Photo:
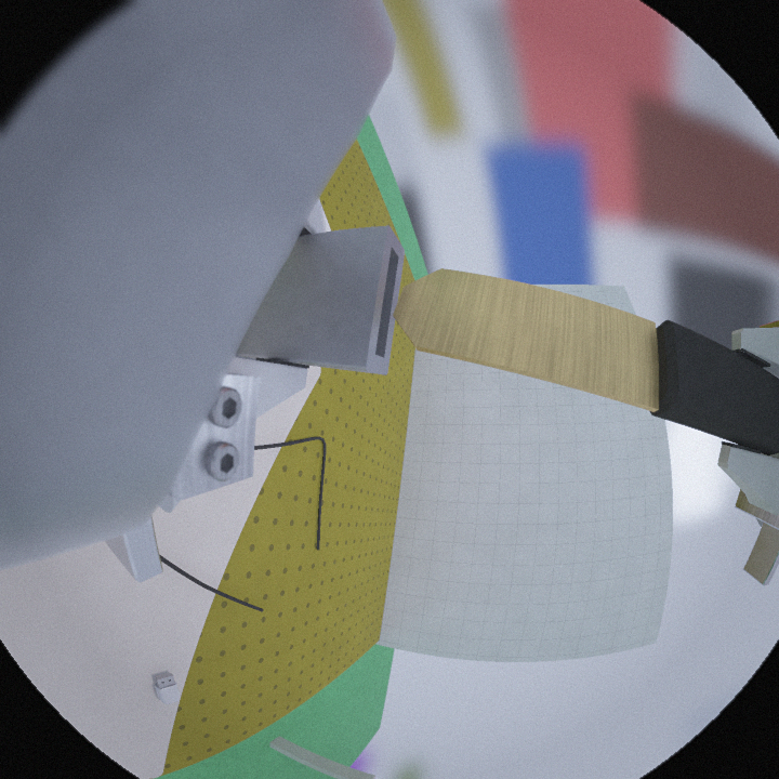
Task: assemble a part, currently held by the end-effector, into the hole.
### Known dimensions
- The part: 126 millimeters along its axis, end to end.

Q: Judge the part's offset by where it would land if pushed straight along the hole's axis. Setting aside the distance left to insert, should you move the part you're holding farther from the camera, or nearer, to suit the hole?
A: Nearer
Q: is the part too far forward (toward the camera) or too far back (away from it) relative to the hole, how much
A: too far back, 2.9 mm
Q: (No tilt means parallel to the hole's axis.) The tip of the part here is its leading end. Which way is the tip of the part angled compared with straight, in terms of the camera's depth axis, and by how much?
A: Away from the camera, 2.2°
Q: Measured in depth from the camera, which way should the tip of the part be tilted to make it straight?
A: Toward the camera
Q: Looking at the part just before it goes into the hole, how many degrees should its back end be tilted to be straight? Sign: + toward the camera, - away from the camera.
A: -2.2°
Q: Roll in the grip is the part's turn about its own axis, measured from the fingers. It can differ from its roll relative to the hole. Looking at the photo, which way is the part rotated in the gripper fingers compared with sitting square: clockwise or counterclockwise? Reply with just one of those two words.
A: clockwise
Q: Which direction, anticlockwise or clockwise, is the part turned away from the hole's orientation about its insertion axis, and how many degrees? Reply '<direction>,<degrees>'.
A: clockwise,17.6
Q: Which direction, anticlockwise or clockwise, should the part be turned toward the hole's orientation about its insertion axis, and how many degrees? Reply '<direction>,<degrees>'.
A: anticlockwise,17.6
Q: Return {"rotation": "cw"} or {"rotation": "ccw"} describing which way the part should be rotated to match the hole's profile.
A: {"rotation": "ccw"}
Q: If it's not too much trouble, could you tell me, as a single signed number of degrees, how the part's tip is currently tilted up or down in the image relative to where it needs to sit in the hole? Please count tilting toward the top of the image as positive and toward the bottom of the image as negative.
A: +5.5°
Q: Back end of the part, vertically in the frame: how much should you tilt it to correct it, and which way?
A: 5.5°, up
